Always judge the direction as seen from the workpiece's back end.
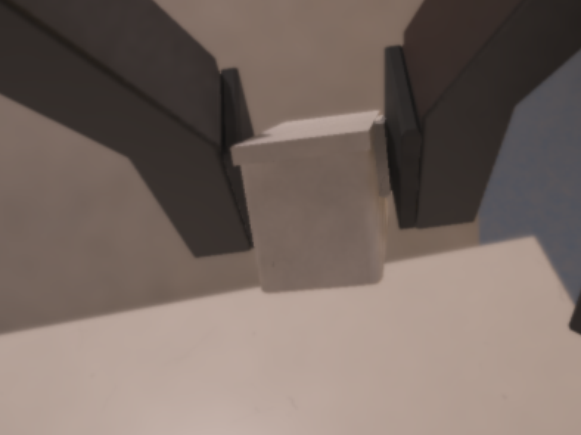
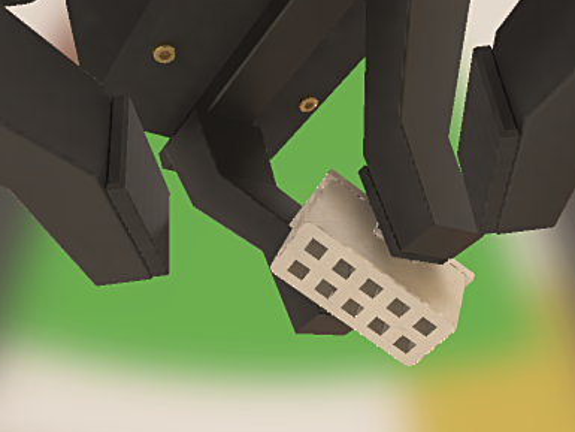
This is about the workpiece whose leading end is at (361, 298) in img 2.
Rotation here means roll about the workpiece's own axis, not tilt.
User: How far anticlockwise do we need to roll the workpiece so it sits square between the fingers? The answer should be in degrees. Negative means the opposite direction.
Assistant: 7
